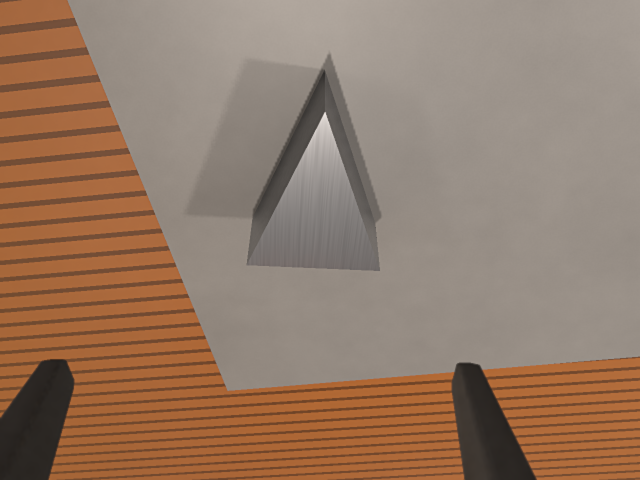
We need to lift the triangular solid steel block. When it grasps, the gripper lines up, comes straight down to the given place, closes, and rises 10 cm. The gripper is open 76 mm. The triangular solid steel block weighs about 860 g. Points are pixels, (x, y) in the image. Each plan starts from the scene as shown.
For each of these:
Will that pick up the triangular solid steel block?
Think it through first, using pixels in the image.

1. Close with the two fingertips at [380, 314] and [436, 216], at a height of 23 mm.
Way in: clear.
Between the pads: nothing. They close 14 mm to the side of it.
Answer: No.

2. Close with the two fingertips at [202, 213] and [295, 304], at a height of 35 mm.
Way in: clear.
The fingers overlap it by 2 mm from their tips.
They meet a corner or a slope.
That's too steep for friction to hold.
Answer: No.
